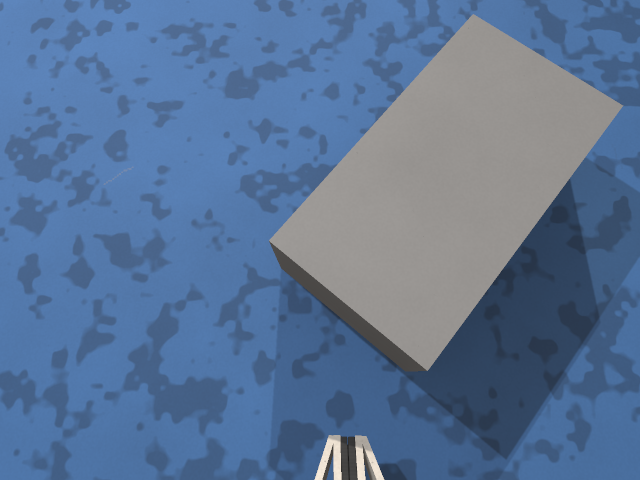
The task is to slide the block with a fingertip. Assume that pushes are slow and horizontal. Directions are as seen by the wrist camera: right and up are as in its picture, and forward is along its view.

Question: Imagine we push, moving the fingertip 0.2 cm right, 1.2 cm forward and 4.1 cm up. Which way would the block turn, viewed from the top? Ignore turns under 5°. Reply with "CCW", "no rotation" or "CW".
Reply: CW

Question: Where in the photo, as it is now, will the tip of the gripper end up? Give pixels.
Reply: [351, 286]

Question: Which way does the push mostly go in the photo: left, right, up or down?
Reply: up

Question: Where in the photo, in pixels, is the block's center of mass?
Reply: [439, 193]
